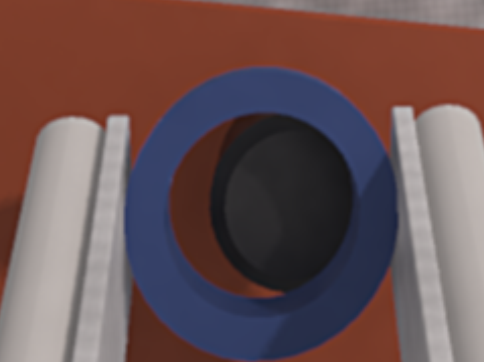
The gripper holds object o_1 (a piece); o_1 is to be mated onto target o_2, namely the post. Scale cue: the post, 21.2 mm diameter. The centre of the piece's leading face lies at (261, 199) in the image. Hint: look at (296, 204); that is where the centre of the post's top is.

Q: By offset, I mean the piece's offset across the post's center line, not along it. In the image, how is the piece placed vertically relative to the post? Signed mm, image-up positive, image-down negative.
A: +1 mm
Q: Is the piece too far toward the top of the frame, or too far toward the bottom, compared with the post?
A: Too far toward the top
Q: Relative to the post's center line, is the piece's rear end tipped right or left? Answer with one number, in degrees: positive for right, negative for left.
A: 0.8
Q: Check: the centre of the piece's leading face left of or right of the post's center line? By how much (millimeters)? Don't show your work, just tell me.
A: Left, 4 mm
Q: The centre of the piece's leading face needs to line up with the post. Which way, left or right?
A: Right
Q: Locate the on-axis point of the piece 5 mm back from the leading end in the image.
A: (262, 207)
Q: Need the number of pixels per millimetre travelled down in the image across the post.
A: 8.7
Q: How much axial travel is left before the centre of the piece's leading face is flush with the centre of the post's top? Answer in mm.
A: Can't tell exactly when looking along the axis: probably 0 to 13 mm. A side view would help.
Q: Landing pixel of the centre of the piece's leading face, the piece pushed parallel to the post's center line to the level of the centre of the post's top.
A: (261, 199)
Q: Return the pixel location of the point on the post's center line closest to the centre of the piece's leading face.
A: (296, 204)
